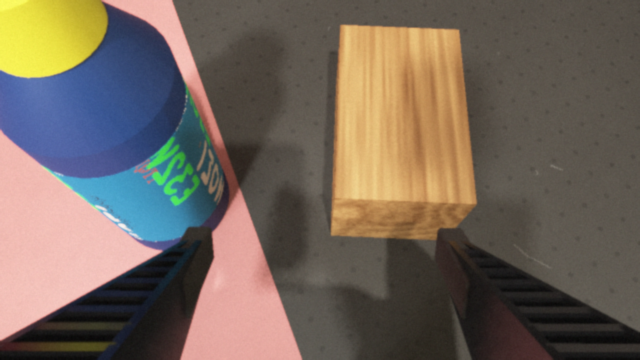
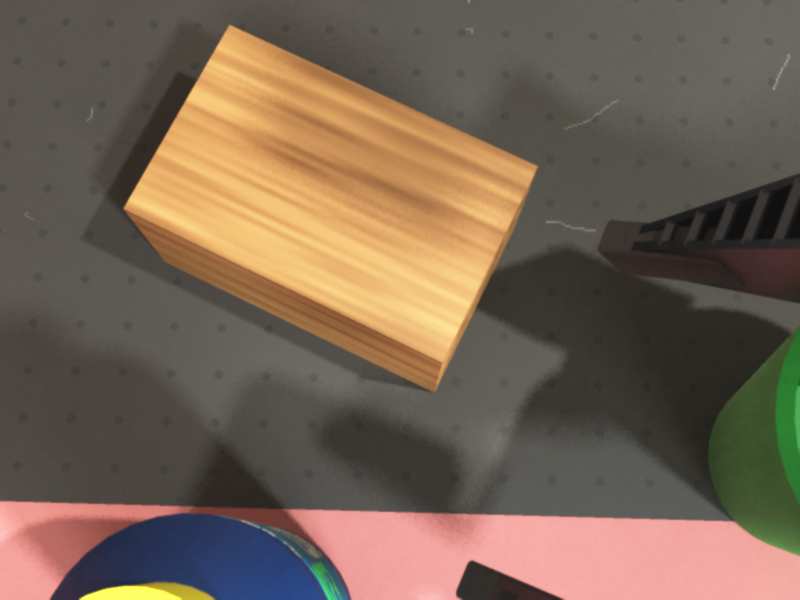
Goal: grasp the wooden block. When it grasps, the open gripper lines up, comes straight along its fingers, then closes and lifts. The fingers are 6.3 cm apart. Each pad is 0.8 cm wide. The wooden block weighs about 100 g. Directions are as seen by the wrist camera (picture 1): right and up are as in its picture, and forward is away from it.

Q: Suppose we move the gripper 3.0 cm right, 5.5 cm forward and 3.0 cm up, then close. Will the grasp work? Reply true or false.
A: true

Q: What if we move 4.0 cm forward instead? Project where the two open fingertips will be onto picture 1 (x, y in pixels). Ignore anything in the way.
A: [238, 228] and [408, 229]
